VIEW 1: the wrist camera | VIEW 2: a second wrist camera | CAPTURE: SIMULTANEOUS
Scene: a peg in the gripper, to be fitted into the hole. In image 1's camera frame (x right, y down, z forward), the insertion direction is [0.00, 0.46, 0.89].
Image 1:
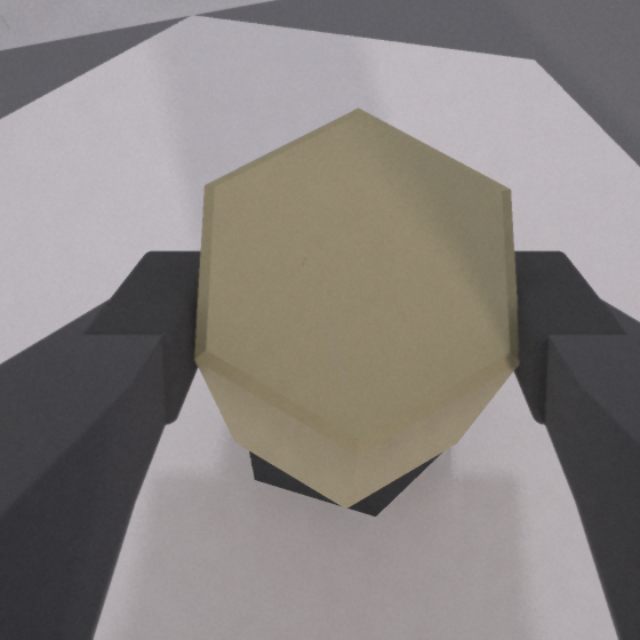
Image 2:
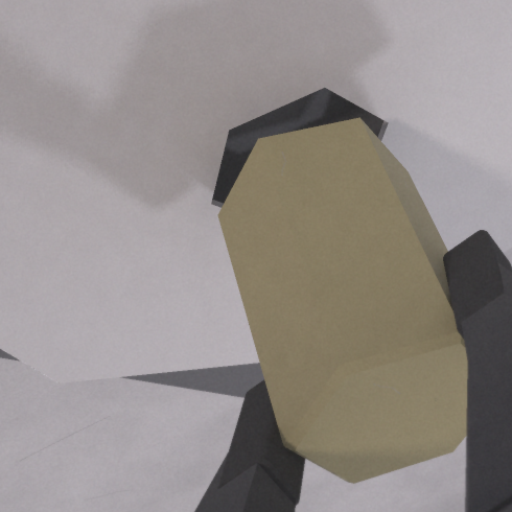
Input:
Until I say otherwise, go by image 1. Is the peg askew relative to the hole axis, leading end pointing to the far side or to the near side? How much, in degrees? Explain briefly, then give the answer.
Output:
If it were straight, the peg would be seen about 19° from end-on
It's seen about 12° from end-on
Its rear end leans 19 - 12 = 7° to the near side, so its leading end points to the far side
So: Far side, 7°

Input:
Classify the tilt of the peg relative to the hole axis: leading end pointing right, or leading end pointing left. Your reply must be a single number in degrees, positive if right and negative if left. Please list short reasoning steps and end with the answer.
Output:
Leading end at (346, 381)
50 mm back along its center line: (357, 277)
If it were straight, that would be at (343, 221)
The difference has a component of 13.2 px right
At about 9.7 px/mm, that's 13.2 / 9.7 = 1.4 mm
Its rear end leans asin(1.4 / 50) = 2° that way, so its leading end points left
So: -2

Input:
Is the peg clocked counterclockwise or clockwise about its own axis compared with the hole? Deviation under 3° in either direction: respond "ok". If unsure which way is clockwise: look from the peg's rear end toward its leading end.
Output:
Clockwise
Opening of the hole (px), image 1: (346, 396)
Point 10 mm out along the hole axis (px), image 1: (346, 374)
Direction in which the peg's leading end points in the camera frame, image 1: [-0.03, 0.35, 0.94]
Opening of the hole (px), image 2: (301, 162)
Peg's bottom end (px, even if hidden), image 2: (314, 188)
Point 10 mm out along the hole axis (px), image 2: (319, 199)
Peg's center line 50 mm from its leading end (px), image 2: (398, 401)
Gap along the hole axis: 7.2 mm
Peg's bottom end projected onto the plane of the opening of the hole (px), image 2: (301, 162)
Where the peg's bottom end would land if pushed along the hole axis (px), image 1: (346, 396)
